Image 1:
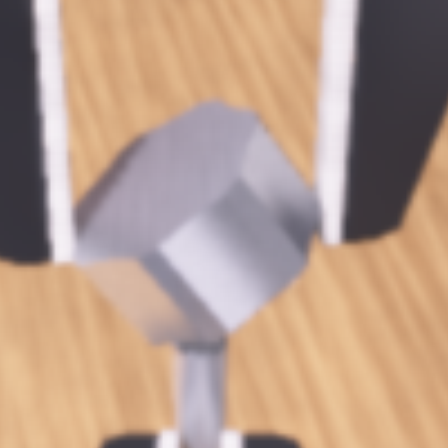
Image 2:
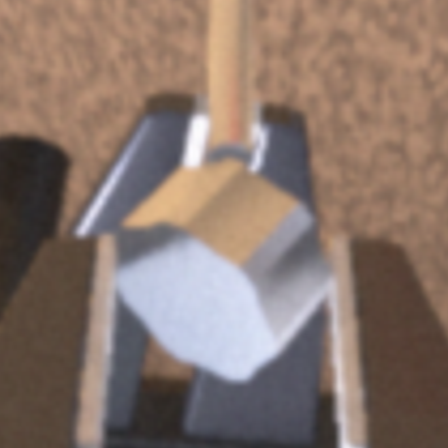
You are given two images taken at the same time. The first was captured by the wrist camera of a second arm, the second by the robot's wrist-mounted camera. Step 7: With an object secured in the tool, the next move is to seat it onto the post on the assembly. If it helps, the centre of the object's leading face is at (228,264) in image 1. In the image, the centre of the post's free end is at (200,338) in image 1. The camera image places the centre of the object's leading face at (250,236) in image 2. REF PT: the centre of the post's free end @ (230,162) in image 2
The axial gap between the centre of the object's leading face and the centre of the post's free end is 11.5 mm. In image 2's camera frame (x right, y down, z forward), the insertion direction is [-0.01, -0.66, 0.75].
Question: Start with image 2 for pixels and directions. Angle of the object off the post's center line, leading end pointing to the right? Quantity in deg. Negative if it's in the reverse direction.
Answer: +34.3

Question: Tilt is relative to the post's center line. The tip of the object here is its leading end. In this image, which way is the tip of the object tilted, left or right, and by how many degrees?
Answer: Right, 34.3 degrees

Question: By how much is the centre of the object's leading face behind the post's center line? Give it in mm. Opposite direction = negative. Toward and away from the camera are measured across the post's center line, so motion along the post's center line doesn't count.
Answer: +2.5
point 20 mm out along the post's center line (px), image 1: (201,189)
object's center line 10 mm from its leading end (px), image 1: (177,203)
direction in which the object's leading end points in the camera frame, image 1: [0.54, 0.65, 0.54]
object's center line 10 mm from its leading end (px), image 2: (206,283)
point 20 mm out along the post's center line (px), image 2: (229,271)
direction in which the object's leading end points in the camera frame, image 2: [0.56, -0.54, 0.63]
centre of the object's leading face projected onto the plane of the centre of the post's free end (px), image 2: (250,176)
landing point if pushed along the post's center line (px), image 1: (226,348)
